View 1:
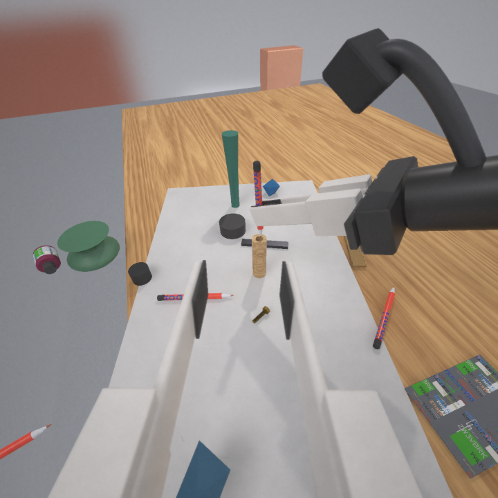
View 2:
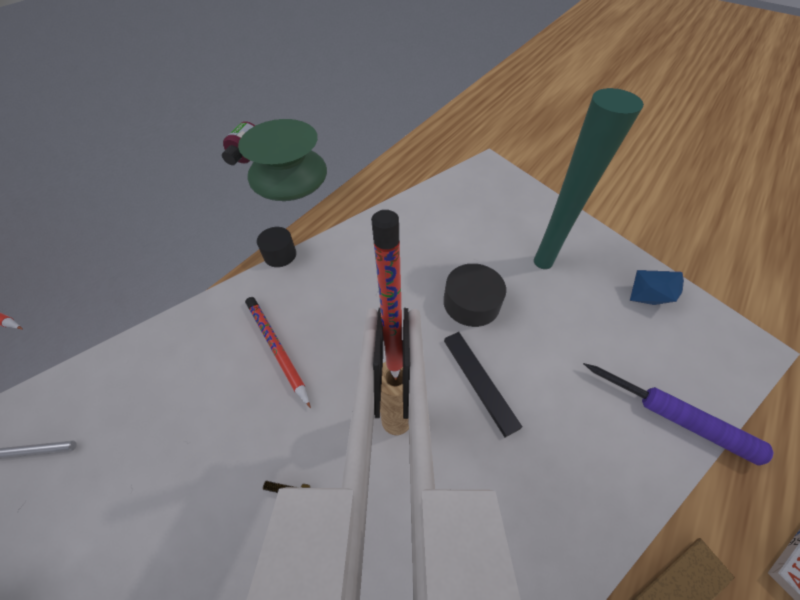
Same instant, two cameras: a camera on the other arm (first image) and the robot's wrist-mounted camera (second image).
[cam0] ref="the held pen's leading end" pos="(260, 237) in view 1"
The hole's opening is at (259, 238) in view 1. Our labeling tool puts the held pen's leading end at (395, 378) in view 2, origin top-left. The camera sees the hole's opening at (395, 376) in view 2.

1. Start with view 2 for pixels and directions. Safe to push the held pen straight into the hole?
No. Tilt the held pen's upper end 2° nearer to the camera, pivoting on its lower end. Move the held pen 2 mm further from the camera. Then push it straight in.

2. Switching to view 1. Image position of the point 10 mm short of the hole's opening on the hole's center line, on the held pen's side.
(259, 232)

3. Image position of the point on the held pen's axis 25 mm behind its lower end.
(259, 221)

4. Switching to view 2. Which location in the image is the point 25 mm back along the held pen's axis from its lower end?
(393, 352)

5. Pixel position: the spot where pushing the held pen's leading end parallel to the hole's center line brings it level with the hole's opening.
(395, 381)

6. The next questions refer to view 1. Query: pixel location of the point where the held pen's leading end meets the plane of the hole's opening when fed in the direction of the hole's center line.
(260, 239)
